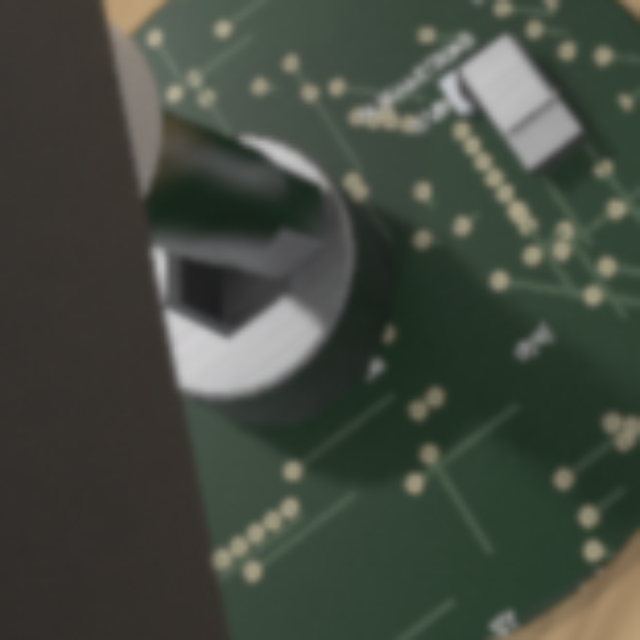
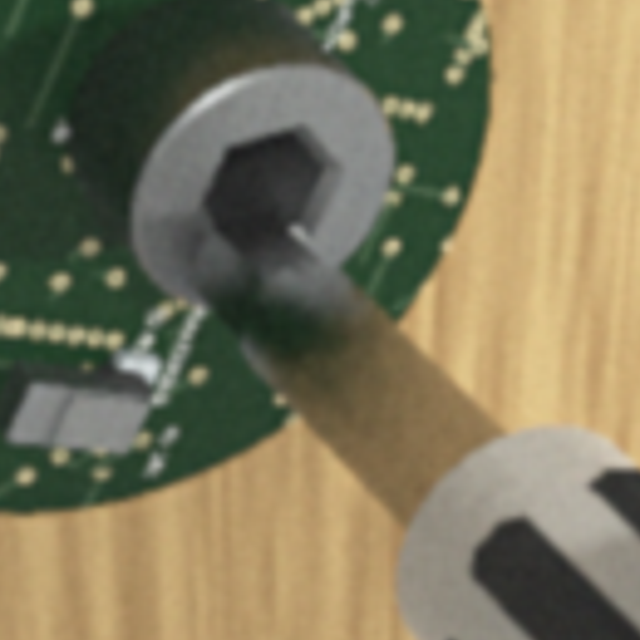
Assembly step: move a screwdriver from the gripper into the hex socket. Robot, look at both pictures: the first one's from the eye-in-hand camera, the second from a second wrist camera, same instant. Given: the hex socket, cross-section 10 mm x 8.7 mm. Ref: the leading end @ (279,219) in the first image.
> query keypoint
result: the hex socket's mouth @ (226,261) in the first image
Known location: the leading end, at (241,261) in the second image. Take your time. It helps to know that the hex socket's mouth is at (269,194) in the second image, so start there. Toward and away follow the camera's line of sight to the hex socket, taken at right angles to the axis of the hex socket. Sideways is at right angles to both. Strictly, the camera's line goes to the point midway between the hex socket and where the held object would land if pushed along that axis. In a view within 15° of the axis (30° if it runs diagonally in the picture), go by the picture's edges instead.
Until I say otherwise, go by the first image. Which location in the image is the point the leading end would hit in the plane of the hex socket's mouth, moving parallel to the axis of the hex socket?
(282,221)

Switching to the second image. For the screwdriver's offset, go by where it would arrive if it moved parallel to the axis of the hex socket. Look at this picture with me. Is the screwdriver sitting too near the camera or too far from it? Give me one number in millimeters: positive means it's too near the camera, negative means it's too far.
-2.8 mm

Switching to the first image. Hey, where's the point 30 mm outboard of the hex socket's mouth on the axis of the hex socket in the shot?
(77,157)

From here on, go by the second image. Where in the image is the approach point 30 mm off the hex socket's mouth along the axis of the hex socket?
(472,432)

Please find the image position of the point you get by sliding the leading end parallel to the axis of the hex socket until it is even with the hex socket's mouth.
(237,256)

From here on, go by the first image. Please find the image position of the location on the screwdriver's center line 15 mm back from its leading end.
(204,194)

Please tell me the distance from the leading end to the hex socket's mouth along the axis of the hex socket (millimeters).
0.6

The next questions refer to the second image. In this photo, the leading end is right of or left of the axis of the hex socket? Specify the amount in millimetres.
4.6 mm left

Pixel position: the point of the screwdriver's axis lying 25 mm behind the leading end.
(398,421)

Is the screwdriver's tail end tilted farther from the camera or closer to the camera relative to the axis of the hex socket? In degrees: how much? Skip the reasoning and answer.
7.0° closer

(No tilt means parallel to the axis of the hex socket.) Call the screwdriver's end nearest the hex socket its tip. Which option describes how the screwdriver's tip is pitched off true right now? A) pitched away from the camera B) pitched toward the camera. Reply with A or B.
A

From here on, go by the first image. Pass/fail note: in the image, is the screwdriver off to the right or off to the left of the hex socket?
Off to the right
